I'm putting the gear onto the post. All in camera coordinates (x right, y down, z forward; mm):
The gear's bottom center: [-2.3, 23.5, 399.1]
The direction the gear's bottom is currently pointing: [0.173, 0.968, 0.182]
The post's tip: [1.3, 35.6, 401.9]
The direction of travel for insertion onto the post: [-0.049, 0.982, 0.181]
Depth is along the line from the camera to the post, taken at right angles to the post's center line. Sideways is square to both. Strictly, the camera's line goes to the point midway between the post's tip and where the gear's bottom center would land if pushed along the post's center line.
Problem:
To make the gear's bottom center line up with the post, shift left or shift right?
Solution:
right

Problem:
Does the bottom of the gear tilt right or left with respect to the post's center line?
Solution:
right

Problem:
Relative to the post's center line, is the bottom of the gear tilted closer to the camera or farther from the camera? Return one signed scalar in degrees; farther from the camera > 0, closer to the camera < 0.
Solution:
0
